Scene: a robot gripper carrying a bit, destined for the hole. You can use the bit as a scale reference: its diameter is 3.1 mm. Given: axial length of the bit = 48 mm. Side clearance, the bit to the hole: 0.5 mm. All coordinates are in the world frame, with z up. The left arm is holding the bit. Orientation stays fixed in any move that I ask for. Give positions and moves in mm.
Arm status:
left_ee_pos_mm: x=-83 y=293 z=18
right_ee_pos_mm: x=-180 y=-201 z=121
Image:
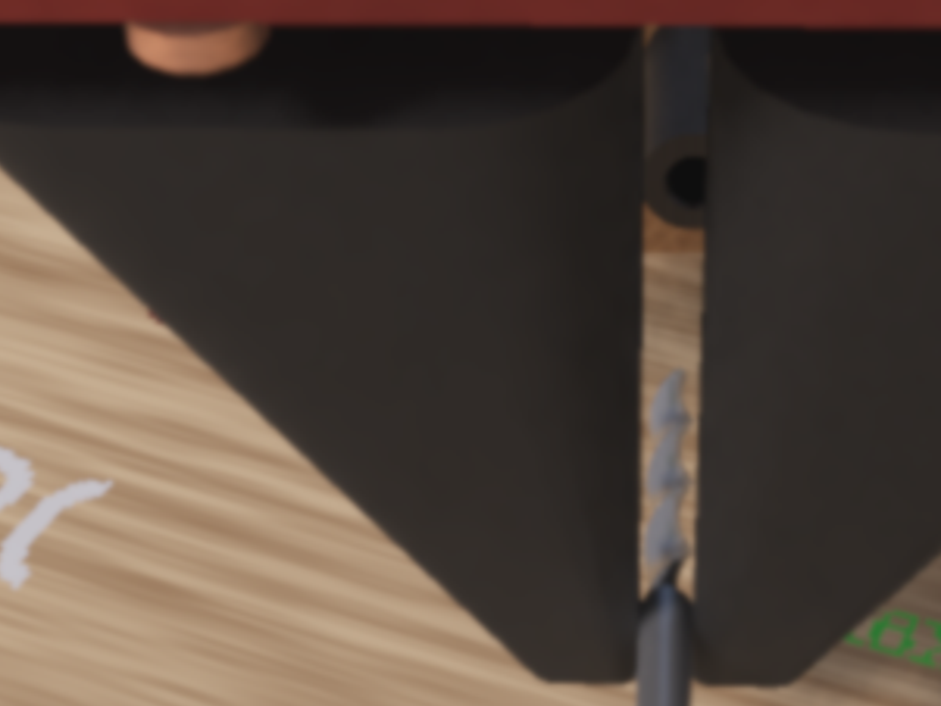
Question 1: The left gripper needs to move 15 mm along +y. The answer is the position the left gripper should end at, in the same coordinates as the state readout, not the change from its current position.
x=-83 y=308 z=18
